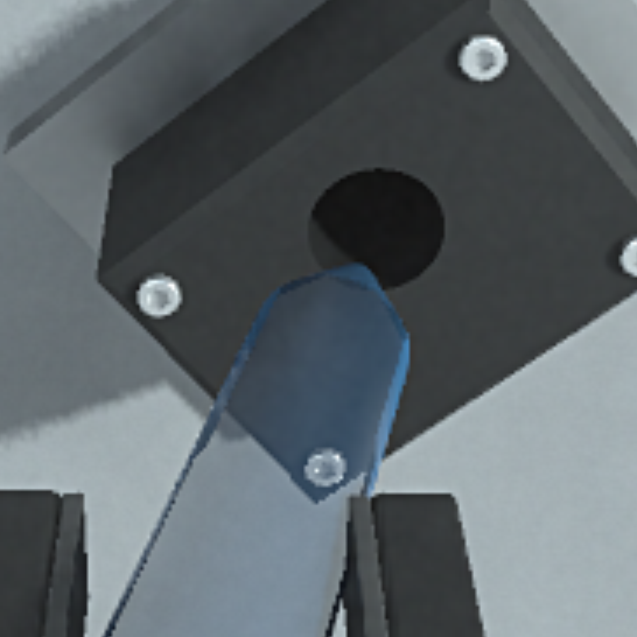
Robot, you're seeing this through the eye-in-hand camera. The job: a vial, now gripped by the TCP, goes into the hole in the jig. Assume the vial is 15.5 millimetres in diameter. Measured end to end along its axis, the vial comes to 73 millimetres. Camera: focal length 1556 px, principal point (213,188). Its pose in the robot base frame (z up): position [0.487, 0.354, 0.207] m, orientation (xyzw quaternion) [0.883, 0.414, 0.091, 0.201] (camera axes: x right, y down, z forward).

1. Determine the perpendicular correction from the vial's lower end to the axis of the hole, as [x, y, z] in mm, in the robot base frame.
[6.5, 0.1, 0.0]

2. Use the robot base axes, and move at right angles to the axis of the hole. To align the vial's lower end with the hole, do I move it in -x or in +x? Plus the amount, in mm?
+x, 6.5 mm

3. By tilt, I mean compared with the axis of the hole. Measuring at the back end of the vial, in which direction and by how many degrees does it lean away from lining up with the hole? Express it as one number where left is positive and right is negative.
+14°

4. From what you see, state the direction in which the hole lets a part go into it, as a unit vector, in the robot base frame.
[0.00, 0.00, -1.00]

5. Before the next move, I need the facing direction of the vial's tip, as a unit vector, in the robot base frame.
[0.17, 0.19, -0.97]

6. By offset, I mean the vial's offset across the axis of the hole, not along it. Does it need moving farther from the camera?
Yes.

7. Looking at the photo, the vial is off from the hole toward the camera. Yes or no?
Yes

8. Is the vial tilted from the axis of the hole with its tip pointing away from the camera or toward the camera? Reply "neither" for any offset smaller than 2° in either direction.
Away
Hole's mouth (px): (376,230)
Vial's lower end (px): (355,279)
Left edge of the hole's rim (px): (308,242)
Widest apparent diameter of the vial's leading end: 37 px
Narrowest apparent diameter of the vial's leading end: 32 px
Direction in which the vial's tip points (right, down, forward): [0.26, -0.41, 0.88]
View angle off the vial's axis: 30°
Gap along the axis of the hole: 20.8 mm
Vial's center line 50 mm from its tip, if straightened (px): (406,600)
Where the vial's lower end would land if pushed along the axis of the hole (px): (341,193)
